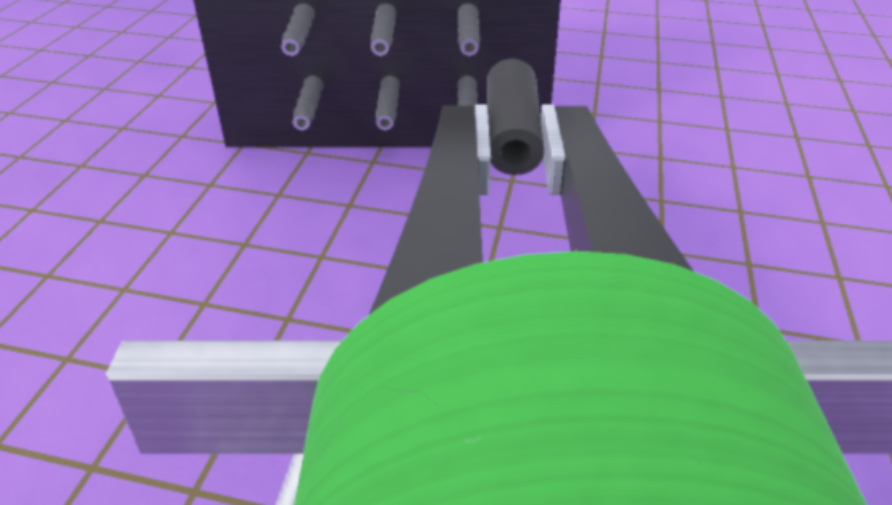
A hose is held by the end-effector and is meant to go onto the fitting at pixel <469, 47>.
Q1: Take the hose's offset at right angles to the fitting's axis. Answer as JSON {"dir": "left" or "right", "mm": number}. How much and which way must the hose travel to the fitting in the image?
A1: {"dir": "left", "mm": 9.3}

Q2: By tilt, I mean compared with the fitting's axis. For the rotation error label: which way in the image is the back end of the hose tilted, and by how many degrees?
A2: Left, 2°

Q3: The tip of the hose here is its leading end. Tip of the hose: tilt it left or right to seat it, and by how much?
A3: Left by 2°
